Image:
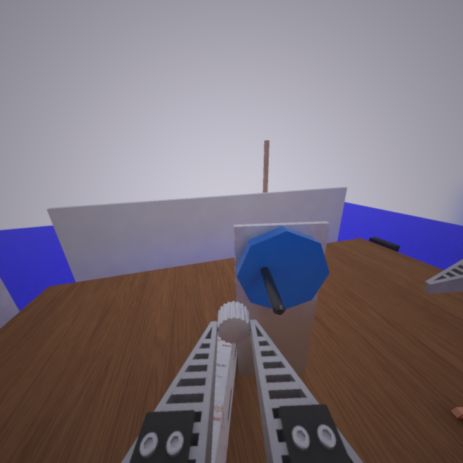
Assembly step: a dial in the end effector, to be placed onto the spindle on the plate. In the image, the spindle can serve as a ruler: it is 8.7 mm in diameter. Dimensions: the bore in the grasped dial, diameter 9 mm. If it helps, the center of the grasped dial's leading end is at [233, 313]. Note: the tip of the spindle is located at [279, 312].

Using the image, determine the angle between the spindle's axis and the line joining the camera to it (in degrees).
47 degrees
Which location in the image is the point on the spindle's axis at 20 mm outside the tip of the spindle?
[289, 339]
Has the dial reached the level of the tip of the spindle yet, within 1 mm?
Yes
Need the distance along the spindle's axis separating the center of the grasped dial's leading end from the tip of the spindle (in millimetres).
1 mm
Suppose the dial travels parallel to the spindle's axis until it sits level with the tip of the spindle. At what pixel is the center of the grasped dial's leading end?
[233, 313]
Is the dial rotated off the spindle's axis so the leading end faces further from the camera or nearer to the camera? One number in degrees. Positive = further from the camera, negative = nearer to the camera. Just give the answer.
2
